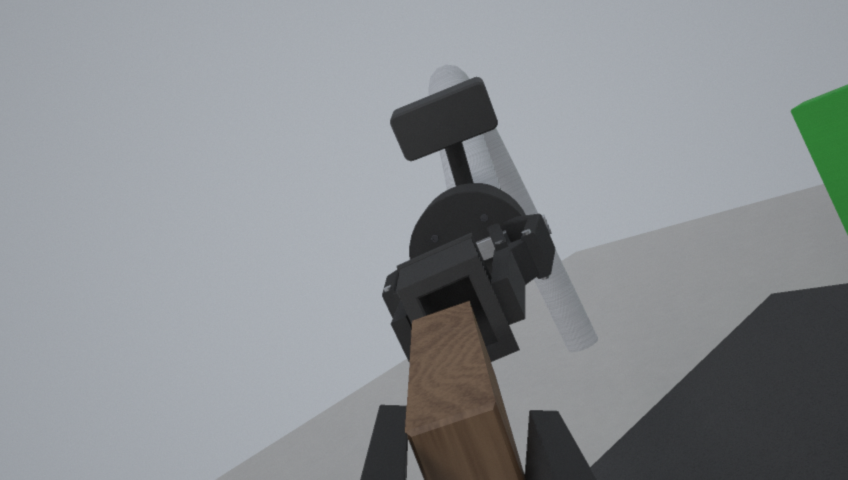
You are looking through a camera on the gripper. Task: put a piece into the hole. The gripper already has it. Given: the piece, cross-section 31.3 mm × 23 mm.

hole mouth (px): x=458, y=320
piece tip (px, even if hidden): x=454, y=346
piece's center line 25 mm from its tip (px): x=457, y=372
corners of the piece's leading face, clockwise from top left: x=416, y=321, x=467, y=304, x=491, y=371, x=441, y=388
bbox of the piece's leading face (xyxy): [416, 304, 491, 388]
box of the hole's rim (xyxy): [418, 277, 498, 363]
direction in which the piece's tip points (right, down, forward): [0.00, -0.18, 0.98]
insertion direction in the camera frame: [0.00, -0.17, 0.99]
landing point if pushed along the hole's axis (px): x=451, y=324

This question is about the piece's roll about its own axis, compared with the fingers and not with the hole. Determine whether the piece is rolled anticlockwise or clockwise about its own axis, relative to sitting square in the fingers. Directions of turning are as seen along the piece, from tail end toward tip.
anticlockwise

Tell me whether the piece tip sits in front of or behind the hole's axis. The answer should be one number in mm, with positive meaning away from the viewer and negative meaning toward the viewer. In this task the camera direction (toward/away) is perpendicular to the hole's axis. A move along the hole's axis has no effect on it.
1

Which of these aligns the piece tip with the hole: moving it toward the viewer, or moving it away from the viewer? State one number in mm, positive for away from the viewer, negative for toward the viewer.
-1

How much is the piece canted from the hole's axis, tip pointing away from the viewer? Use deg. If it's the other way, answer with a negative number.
-0.3

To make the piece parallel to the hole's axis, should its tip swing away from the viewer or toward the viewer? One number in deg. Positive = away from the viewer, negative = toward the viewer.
0.3

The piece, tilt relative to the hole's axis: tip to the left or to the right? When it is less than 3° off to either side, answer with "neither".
neither

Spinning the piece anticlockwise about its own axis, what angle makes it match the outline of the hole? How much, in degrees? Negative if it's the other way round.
4.5
